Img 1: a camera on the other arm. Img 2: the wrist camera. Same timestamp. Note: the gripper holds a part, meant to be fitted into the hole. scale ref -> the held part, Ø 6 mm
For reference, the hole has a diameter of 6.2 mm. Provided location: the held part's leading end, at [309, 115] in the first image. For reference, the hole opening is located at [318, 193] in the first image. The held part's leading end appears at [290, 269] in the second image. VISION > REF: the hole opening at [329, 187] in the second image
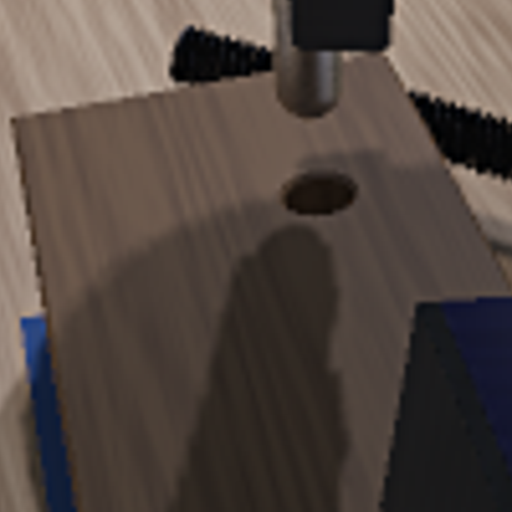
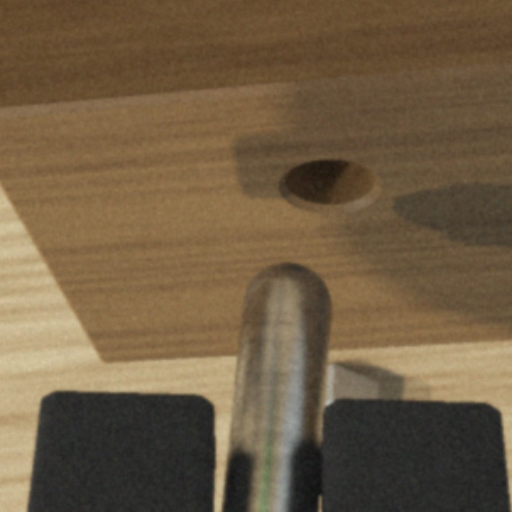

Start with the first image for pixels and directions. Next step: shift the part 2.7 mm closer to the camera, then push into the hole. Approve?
Not yet. Tilt the part's back end 3 degrees left and 4 degrees closer to the camera, pivoting on its tip. Then make that move, and guide it straight in.
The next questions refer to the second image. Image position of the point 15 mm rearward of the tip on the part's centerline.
[273, 476]
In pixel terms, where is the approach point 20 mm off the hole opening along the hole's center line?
[333, 461]
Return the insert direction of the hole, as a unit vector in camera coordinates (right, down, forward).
[0.05, -0.79, 0.61]
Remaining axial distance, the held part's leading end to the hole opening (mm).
6.4 mm
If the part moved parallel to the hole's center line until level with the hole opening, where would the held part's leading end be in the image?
[290, 188]
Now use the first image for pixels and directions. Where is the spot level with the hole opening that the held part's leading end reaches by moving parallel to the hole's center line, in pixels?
[314, 177]
